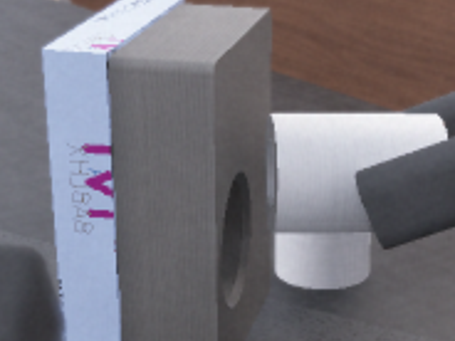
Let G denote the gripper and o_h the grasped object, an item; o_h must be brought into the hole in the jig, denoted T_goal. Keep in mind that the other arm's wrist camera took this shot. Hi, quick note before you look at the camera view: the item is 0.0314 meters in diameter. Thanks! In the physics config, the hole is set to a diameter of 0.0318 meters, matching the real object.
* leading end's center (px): (270, 173)
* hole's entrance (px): (236, 239)
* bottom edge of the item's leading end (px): (271, 233)
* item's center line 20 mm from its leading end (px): (345, 173)
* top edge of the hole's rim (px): (240, 178)
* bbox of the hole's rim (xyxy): [223, 179, 249, 300]
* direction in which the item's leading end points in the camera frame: [-0.98, 0.03, -0.19]
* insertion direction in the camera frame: [-0.99, -0.09, 0.10]
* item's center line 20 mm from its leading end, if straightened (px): (345, 179)
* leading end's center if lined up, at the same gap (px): (263, 241)
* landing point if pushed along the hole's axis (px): (244, 171)

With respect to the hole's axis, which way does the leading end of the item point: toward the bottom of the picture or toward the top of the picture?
down

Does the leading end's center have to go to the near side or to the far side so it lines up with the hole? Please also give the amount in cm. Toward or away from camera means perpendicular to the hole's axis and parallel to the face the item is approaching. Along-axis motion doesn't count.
Unclear from this view: probably between 0.60 cm to the near side and 0.80 cm to the far side. I'd look again from closer, or from another side.

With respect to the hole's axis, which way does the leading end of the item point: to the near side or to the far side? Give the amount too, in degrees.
near side, 17°

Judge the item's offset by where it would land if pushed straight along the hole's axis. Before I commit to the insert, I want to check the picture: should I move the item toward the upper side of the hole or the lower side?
Move it toward the lower side in the picture.

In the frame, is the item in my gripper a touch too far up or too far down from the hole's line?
up
